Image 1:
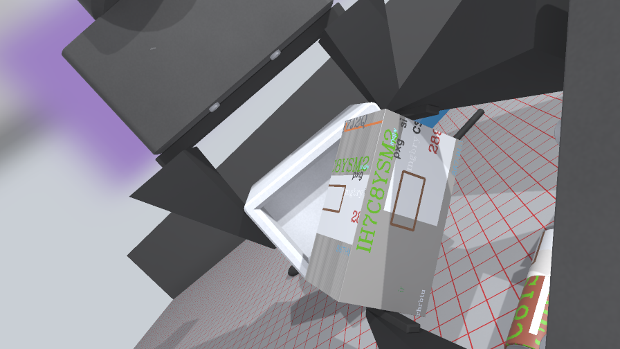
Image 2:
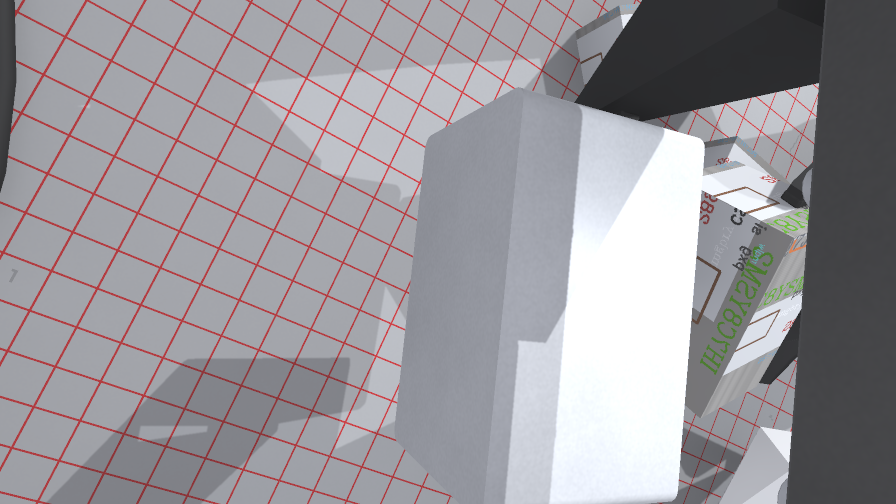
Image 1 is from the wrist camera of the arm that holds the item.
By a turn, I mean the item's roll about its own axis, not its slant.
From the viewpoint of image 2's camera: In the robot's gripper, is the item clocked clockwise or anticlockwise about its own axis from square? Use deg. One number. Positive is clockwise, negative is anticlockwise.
-9.4

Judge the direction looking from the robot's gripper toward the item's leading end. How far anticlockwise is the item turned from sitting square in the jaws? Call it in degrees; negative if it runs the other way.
-9.4

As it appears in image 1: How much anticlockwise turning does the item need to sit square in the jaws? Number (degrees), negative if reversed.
9.4
